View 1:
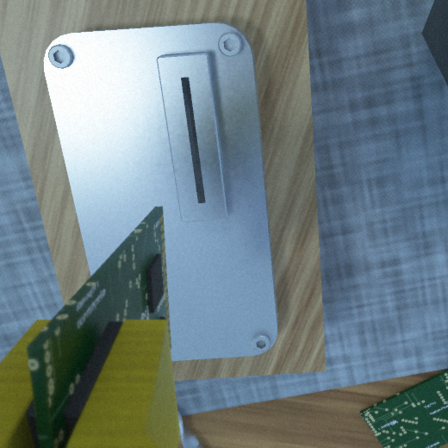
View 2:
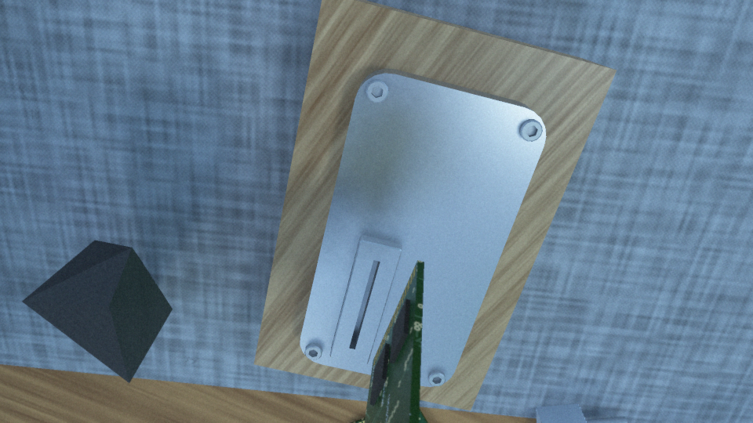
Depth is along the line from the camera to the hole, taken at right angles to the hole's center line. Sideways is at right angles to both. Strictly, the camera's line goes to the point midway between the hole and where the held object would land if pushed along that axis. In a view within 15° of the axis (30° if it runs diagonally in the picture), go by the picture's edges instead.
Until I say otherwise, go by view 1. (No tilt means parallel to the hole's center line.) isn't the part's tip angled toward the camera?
no

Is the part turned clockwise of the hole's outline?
Yes.

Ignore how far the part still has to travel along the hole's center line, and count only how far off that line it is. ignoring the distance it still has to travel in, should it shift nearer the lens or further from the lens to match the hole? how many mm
nearer the lens, 22.0 mm
